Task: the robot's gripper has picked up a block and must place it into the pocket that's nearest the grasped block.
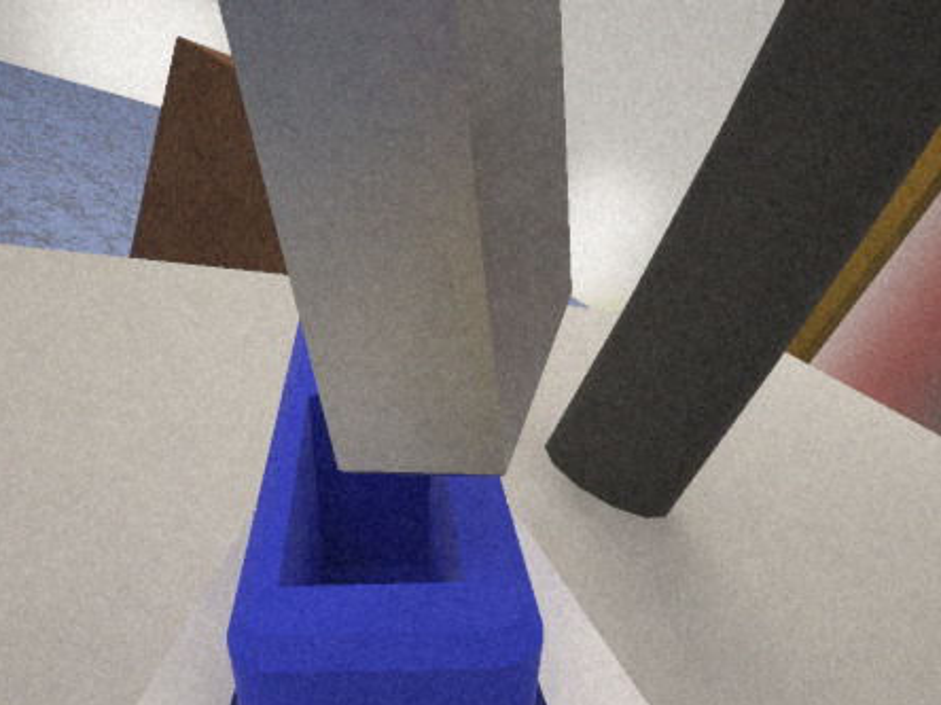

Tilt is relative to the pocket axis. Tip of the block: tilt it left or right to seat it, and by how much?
Left by 9°
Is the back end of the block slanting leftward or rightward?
It slants leftward.
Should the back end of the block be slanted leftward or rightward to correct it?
It should be slanted rightward.
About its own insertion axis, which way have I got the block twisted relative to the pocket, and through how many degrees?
Clockwise, through 20 degrees.
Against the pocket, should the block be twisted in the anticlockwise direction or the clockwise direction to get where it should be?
anticlockwise
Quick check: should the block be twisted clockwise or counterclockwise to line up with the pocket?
counterclockwise
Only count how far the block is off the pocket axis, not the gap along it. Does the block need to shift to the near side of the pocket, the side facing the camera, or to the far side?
far
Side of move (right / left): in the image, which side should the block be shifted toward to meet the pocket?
Left
